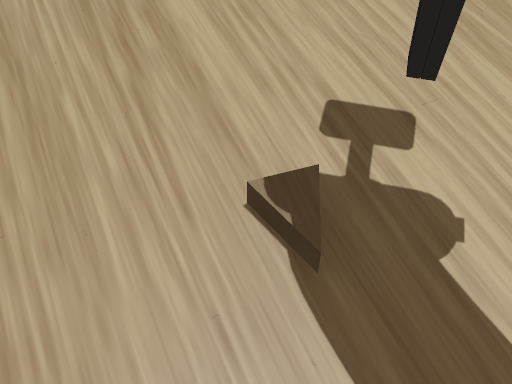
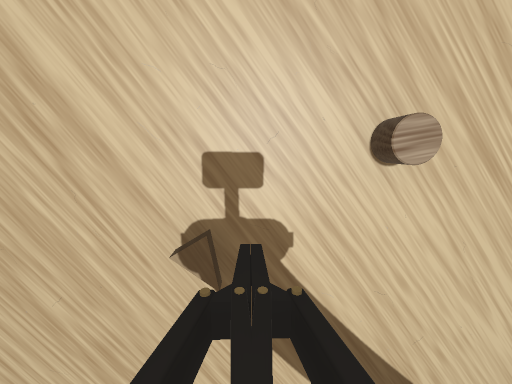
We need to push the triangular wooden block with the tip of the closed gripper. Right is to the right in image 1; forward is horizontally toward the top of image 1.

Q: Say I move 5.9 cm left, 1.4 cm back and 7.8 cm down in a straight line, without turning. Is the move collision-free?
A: No.
